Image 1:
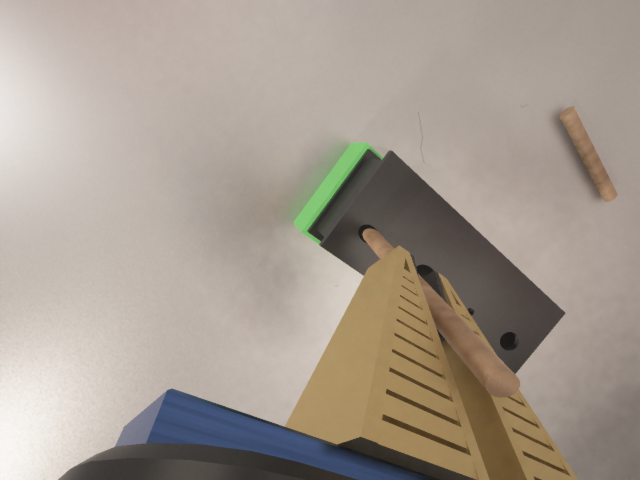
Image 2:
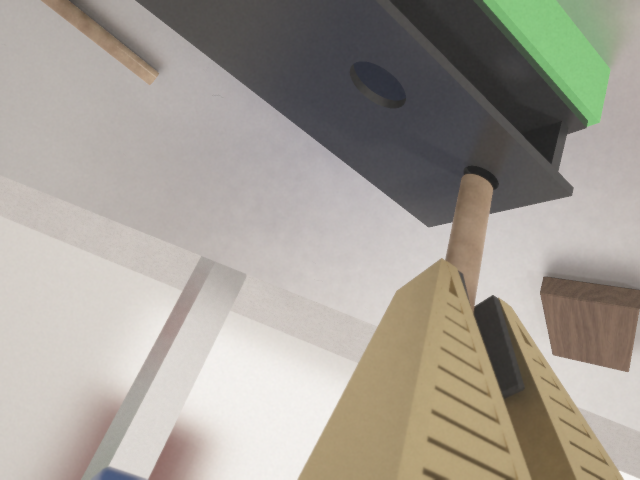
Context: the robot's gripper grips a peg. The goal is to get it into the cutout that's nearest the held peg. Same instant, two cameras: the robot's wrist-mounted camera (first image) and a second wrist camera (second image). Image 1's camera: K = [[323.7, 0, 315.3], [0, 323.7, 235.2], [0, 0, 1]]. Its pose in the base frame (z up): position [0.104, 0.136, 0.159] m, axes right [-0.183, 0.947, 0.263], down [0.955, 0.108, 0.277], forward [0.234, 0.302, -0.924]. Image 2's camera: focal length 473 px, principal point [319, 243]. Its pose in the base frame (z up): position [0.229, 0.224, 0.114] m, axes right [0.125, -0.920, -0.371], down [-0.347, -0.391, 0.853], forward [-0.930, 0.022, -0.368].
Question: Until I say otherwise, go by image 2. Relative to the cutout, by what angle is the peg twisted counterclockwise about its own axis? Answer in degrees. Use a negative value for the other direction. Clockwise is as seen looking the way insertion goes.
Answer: 2
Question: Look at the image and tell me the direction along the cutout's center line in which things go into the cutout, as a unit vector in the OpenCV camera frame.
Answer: [0.37, -0.85, 0.37]
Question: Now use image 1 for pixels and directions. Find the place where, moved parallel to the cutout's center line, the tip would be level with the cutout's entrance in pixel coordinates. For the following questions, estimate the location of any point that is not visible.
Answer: [369, 235]
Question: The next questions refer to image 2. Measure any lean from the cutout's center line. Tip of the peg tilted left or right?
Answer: Left
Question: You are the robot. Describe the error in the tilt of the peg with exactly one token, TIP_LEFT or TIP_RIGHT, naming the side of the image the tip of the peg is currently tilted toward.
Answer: TIP_LEFT
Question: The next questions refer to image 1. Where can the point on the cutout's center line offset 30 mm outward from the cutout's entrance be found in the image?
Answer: [407, 259]
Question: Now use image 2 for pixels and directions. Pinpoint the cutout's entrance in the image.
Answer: [481, 178]
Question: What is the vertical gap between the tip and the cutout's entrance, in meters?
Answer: 0.0024 m
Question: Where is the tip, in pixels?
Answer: [477, 185]
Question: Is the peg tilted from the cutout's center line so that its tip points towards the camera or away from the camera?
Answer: Away
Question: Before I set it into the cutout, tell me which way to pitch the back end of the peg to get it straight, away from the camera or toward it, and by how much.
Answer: Away from the camera by 6°
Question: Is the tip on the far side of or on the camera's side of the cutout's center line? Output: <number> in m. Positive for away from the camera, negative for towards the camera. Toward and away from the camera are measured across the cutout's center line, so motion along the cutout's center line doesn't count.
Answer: -0.0003
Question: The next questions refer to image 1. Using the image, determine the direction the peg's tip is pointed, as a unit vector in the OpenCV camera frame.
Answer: [-0.18, -0.38, 0.91]
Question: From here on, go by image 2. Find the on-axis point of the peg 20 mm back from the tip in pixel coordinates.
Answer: [464, 253]
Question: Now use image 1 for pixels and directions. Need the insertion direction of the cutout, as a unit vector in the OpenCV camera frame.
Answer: [-0.26, -0.28, 0.92]
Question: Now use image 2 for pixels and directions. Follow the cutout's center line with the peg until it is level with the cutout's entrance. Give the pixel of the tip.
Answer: [479, 177]
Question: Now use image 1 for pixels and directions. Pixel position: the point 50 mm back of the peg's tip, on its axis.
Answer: [436, 309]
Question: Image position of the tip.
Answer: [372, 236]
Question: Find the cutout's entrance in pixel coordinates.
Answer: [368, 234]
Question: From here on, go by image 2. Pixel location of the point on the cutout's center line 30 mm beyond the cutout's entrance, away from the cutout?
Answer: [448, 285]
